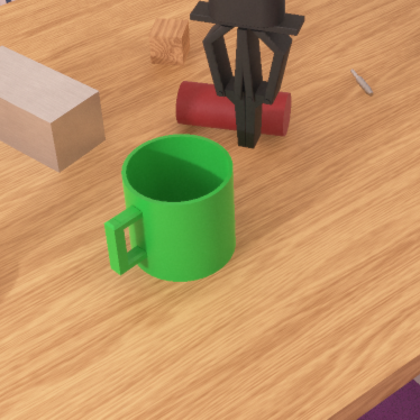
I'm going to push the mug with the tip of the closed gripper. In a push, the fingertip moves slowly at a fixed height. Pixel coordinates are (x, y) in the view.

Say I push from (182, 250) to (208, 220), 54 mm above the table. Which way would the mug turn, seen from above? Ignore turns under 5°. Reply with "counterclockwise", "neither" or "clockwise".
counterclockwise
